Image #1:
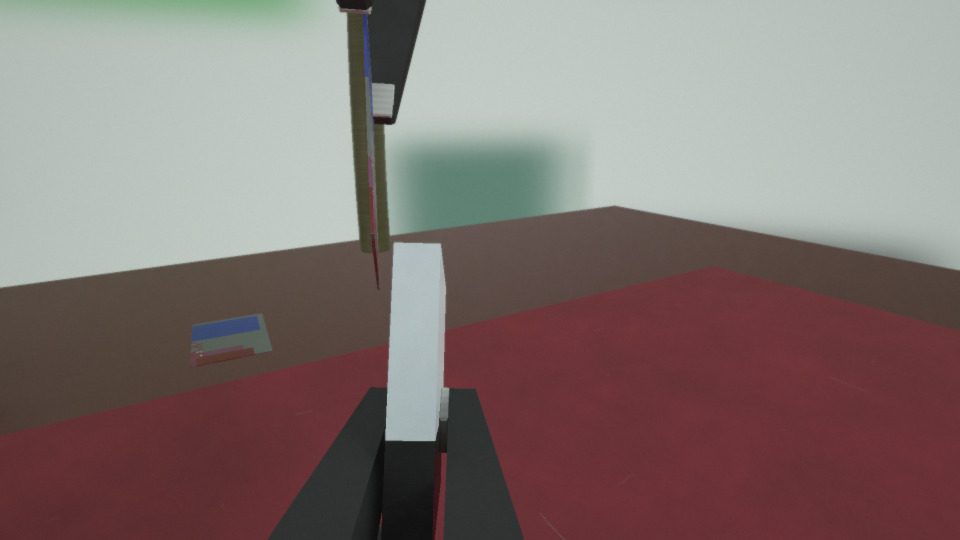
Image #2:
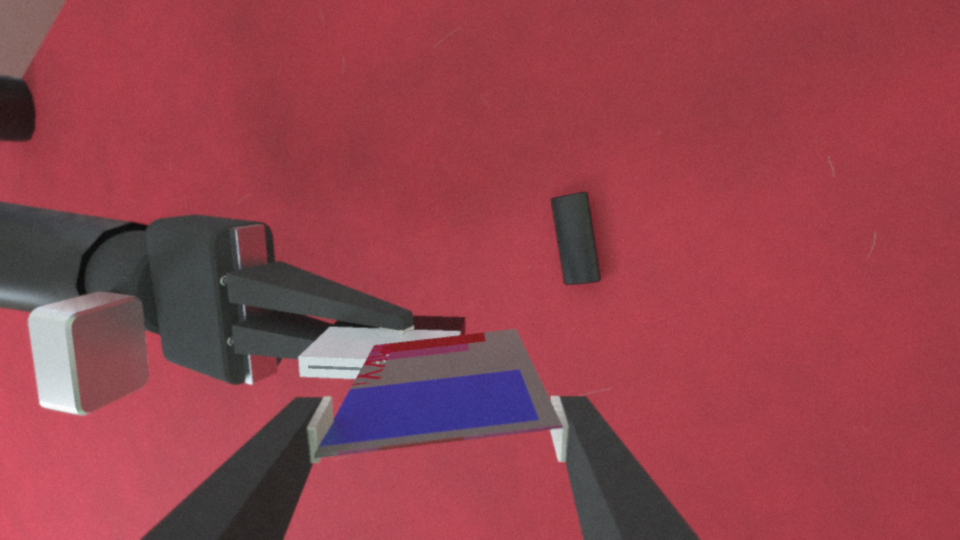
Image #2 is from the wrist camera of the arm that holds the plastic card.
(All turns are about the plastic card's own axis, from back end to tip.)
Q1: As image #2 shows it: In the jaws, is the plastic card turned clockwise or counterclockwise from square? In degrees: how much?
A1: counterclockwise, 6°
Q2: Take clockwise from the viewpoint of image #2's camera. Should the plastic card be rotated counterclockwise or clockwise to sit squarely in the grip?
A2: clockwise
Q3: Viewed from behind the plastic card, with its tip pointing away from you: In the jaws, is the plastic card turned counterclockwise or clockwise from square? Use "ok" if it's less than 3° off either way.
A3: counterclockwise
